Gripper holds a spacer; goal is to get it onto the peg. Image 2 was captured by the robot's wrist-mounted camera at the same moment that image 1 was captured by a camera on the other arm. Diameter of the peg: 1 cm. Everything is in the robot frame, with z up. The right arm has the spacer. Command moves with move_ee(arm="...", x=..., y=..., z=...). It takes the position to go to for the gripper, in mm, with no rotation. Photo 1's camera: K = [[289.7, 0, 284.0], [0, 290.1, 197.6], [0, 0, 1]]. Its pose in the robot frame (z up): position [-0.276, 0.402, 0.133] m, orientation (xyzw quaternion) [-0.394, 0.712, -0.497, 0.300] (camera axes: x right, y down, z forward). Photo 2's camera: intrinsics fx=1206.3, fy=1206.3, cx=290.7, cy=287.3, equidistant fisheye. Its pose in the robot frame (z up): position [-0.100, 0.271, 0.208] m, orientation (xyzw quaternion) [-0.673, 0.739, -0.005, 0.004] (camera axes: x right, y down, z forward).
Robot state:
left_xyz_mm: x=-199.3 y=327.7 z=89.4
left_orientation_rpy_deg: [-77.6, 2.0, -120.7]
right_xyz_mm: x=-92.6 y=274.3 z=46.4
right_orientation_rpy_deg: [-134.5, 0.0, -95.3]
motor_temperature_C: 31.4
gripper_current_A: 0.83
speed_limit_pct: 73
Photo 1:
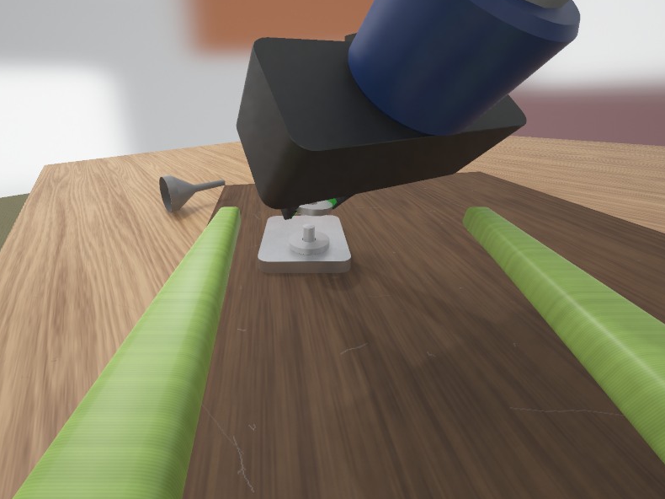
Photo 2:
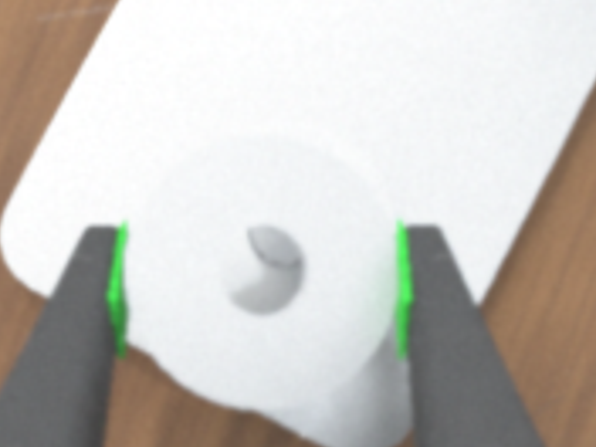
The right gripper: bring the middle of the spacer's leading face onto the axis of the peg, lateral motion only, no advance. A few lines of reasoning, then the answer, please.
Now at x=-92.6 y=274.3 z=46.4
Move by x=6.8 y=-3.8 z=0.0
x: -92.6 + 6.8 = -85.8
y: 274.3 - 3.8 = 270.5
z: 46.4 + 0.0 = 46.4
Answer: move_ee(arm="right", x=-85.8, y=270.5, z=46.4)
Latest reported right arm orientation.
[-134.5, 0.0, -95.3]
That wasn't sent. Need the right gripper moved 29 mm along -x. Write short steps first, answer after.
Now at x=-92.6 y=274.3 z=46.4
Move by x=-29.0 y=0.0 z=0.0
x: -92.6 - 29.0 = -121.6
y: 274.3 + 0.0 = 274.3
z: 46.4 + 0.0 = 46.4
Answer: move_ee(arm="right", x=-121.6, y=274.3, z=46.4)
